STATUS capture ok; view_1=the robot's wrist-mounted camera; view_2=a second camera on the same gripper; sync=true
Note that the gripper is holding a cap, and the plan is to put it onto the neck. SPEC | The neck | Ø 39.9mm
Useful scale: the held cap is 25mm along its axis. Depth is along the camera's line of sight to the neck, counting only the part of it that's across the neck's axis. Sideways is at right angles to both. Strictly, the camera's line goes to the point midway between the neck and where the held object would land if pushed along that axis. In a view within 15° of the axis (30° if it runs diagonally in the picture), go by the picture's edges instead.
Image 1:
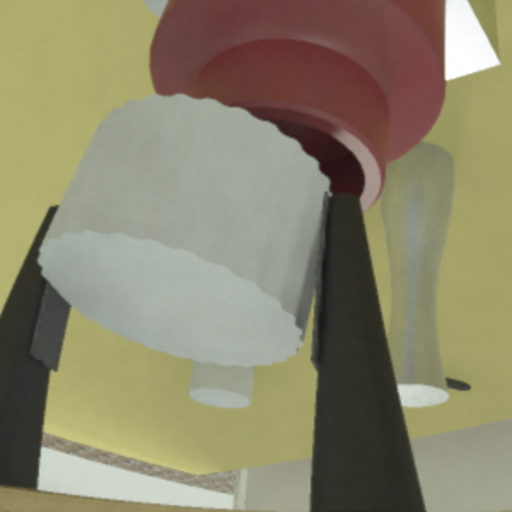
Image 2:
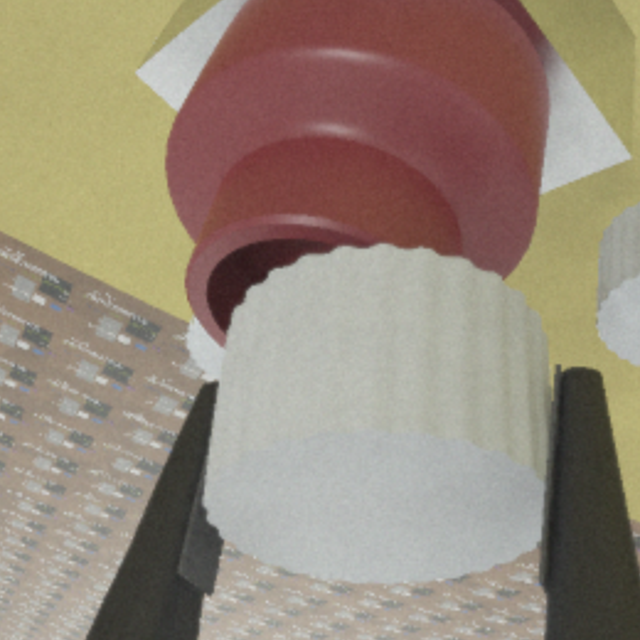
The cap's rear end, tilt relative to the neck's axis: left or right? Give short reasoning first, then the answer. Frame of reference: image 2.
Leading end at (387, 354)
20 mm back along its center line: (382, 482)
If it were straight, that would be at (365, 482)
The difference has a component of 16.8 px right
At about 7.59 px/mm, that's 16.8 / 7.59 = 2.2 mm
Its rear end leans asin(2.2 / 20) = 6° that way, so its leading end points left
So: right
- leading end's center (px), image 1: (211, 183)
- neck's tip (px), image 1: (277, 176)
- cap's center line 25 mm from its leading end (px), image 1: (167, 307)
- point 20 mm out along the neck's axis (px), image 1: (262, 272)
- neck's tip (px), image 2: (312, 316)
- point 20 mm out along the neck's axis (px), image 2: (283, 438)
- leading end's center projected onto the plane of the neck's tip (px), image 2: (392, 329)
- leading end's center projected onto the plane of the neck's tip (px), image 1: (215, 163)
